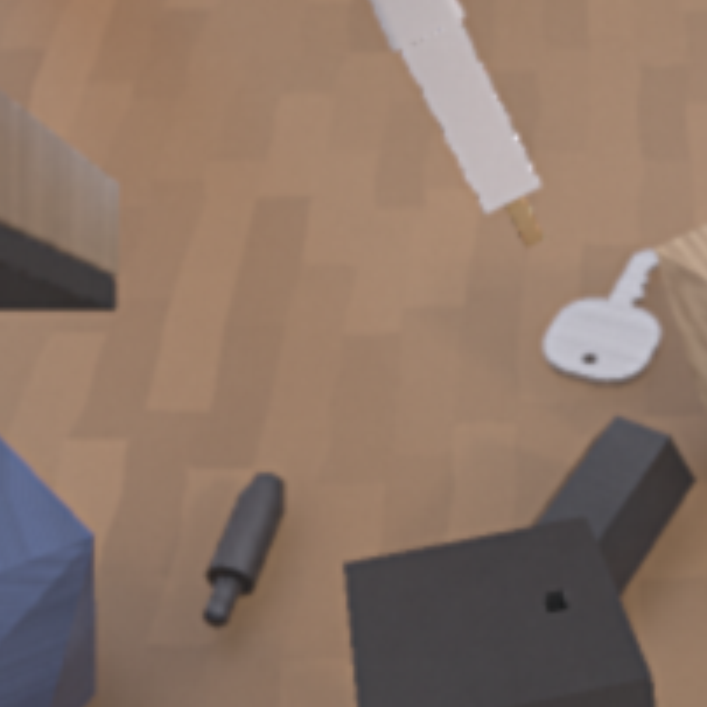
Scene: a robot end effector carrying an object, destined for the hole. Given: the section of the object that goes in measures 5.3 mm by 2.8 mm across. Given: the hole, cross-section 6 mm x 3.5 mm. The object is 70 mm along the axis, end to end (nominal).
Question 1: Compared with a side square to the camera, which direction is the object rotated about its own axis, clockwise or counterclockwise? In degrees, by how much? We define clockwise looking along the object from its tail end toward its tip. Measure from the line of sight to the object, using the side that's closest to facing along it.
Can't tell exactly from this view: somewhere between 15° clockwise and 24° counterclockwise. I'd look again from closer, or from another side.
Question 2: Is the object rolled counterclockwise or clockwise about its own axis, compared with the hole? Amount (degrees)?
Can't tell exactly from this view: probably between 29° clockwise and 10° counterclockwise. I'd look again from closer, or from another side.
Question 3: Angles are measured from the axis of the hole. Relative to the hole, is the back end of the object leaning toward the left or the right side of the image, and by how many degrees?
Toward the left side, 18 degrees
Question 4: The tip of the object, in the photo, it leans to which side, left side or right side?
right
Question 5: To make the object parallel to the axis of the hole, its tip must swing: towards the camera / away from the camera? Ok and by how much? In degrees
8° towards
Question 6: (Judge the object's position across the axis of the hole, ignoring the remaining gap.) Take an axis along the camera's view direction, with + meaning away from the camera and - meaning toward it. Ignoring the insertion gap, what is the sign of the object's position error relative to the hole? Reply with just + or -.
-
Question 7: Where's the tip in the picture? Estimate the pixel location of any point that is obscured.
(532, 236)
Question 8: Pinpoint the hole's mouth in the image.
(555, 601)
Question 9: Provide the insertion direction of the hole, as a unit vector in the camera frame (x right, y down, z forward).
[0.08, 0.86, 0.50]
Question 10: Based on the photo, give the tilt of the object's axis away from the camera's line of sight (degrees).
66
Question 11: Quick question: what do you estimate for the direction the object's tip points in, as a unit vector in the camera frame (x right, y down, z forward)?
[0.36, 0.71, 0.61]
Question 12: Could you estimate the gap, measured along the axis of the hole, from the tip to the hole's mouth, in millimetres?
59
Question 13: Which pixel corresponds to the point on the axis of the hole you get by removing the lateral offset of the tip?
(498, 221)
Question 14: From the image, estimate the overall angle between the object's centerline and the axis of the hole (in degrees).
19
